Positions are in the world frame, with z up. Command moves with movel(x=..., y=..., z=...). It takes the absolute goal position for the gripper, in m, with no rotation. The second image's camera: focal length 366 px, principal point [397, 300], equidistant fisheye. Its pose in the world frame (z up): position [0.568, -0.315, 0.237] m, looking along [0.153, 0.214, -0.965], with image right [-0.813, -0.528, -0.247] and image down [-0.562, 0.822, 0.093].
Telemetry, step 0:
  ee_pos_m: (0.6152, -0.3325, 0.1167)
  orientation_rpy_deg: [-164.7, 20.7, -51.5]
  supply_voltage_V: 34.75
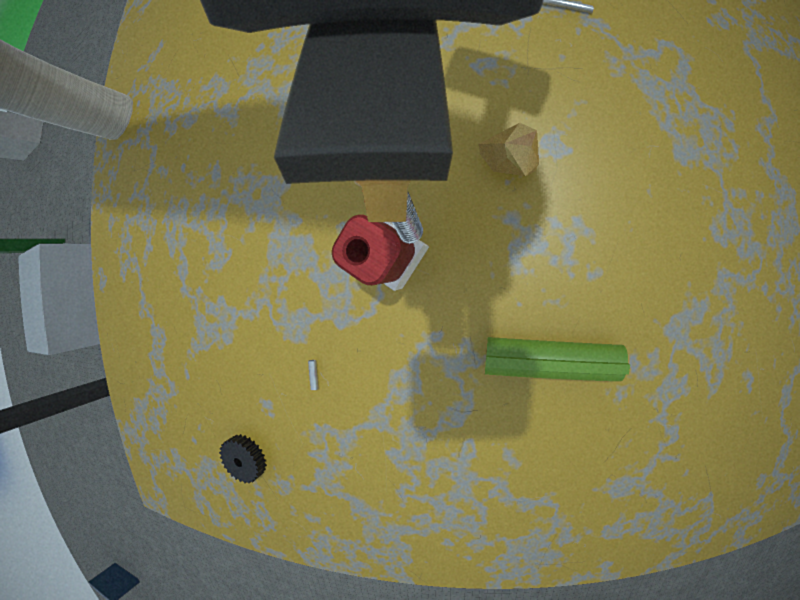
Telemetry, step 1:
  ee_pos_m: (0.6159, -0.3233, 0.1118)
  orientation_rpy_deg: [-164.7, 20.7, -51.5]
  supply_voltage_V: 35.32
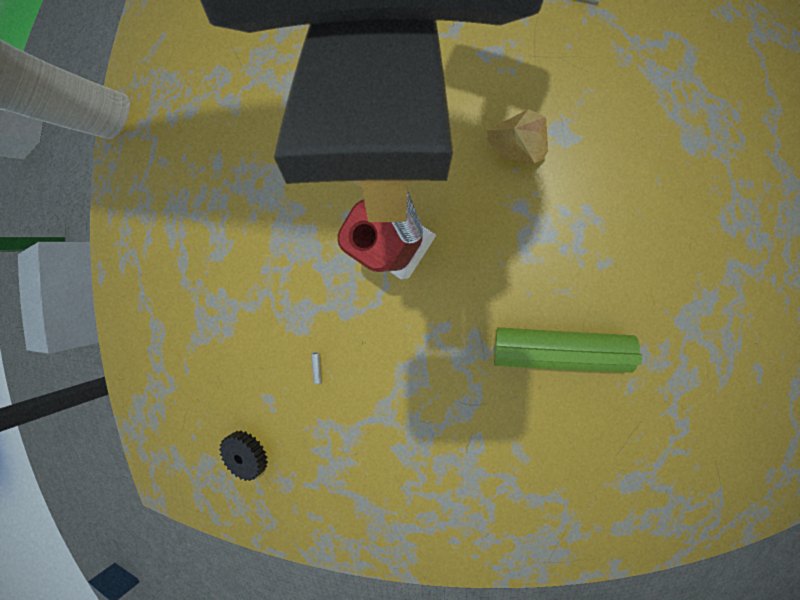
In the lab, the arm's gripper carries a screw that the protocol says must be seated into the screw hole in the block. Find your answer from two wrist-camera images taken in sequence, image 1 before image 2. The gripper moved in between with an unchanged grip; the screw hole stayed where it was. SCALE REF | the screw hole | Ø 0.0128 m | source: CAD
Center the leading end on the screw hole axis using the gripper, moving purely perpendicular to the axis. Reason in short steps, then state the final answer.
Now at (0.6159, -0.3233, 0.1118)
Move by (0.0216, 0.0148, 0.0000)
x: 0.6159 + 0.0216 = 0.6375
y: -0.3233 + 0.0148 = -0.3085
z: 0.1118 + 0.0000 = 0.1118
Answer: movel(x=0.6375, y=-0.3085, z=0.1118)
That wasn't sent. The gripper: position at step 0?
(0.6152, -0.3325, 0.1167)
